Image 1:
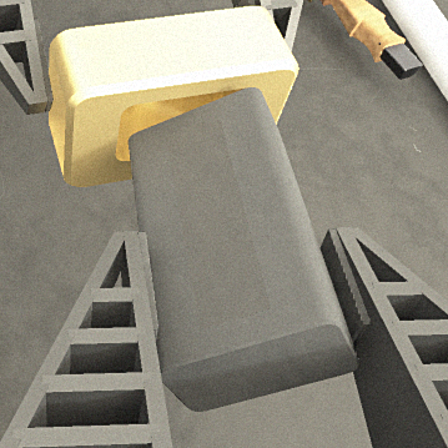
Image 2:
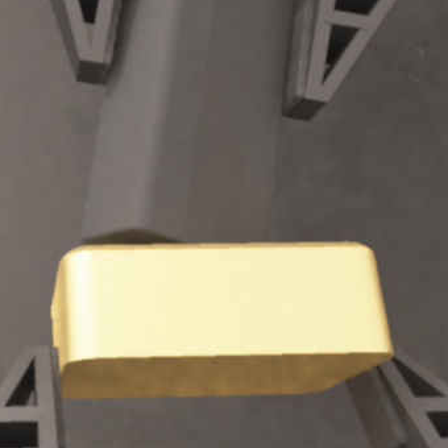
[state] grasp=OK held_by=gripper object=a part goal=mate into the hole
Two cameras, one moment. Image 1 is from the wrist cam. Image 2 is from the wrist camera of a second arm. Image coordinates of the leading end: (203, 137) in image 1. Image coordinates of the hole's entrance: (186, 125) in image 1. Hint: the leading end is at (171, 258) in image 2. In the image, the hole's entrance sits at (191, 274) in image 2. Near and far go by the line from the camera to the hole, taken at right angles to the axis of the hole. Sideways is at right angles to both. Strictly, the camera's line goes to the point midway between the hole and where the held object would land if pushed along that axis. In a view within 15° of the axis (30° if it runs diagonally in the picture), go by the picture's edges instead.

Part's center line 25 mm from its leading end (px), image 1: (224, 225)
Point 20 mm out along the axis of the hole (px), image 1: (217, 199)
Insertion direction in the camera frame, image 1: [-0.24, -0.79, 0.56]
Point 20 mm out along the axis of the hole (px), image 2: (180, 172)
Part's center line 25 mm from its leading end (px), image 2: (190, 129)
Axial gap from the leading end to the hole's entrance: 3.4 mm
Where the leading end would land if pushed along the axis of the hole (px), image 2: (173, 275)
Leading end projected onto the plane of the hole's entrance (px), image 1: (198, 125)
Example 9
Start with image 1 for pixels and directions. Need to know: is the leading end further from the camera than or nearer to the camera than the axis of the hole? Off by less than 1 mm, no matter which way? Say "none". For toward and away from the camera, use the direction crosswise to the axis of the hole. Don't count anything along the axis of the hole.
Further
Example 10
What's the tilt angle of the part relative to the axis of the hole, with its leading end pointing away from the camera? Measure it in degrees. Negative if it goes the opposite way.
12
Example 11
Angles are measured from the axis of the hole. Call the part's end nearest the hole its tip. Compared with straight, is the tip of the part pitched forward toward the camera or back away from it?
The tip is pitched back away from the camera.
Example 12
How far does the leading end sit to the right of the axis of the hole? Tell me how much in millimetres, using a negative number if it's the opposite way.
2.4
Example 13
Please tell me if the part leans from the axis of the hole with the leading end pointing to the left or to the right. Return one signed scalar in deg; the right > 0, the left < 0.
7
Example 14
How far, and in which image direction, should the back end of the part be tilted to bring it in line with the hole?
7° to the right
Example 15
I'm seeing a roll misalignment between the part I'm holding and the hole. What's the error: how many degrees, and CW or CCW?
29° CCW
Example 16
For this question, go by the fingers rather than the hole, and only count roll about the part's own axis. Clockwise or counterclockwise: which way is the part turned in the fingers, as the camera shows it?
counterclockwise
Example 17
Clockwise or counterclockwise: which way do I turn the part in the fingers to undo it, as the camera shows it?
clockwise
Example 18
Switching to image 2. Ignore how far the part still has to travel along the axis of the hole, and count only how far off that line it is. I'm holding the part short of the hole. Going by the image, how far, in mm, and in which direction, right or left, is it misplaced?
3.1 mm, left
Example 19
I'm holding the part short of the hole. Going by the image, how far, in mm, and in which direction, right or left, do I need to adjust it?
3.1 mm, right
